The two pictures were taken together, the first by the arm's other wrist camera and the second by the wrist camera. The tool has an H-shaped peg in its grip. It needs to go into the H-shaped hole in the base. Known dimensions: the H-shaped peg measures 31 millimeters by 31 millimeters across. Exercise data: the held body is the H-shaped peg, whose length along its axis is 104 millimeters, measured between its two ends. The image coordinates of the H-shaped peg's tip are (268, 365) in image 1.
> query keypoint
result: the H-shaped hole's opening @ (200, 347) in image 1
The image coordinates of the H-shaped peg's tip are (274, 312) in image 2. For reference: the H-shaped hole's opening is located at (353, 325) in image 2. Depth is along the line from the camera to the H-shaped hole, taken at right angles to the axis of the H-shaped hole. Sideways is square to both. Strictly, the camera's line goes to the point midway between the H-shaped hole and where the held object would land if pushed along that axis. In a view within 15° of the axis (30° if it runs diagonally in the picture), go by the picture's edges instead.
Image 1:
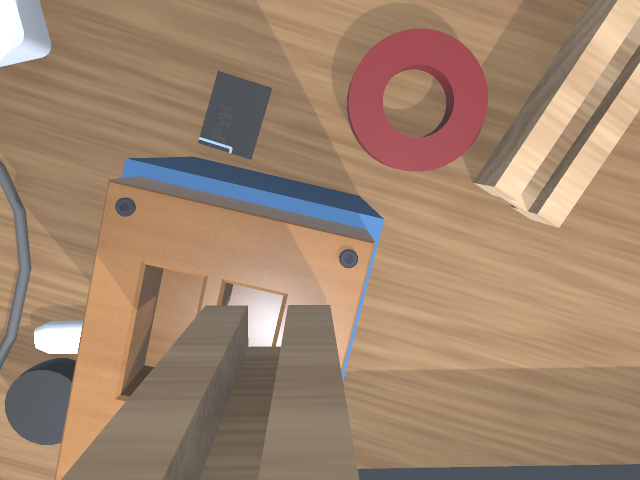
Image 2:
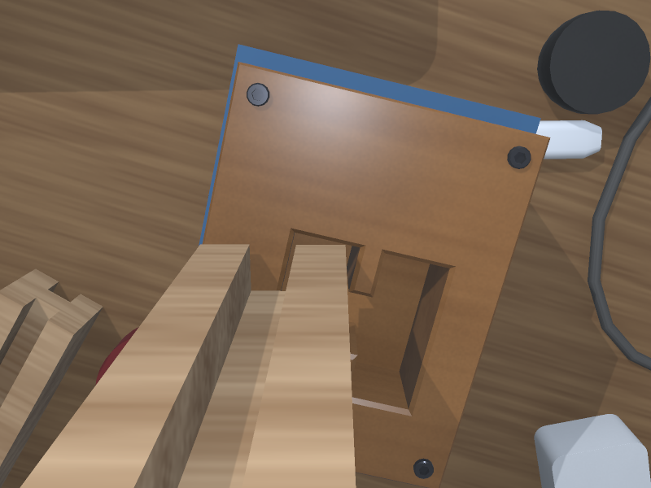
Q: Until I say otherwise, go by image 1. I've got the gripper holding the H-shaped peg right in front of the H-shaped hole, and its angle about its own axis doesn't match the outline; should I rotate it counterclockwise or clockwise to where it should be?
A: Rotate it 13° clockwise.
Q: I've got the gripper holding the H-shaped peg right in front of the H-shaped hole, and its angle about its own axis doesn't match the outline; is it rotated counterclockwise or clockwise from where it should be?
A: It's rotated 13° counterclockwise from where it should be.
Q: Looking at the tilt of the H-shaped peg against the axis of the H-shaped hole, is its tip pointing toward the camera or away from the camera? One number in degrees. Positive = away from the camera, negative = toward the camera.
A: 3
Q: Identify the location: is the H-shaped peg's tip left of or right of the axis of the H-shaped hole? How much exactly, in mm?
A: right, 17.8 mm
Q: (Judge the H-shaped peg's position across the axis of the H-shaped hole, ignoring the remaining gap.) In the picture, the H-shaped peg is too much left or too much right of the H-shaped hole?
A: Too much right
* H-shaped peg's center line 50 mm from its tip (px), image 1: (246, 464)
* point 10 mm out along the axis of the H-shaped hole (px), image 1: (191, 361)
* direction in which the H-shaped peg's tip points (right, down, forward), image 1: [-0.02, -0.10, 0.99]
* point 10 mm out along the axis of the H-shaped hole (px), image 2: (355, 342)
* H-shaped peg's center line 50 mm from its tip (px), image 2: (241, 443)
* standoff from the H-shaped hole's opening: 2.7 mm
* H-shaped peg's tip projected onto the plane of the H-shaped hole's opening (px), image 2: (275, 308)
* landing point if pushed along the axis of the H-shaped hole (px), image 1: (269, 362)
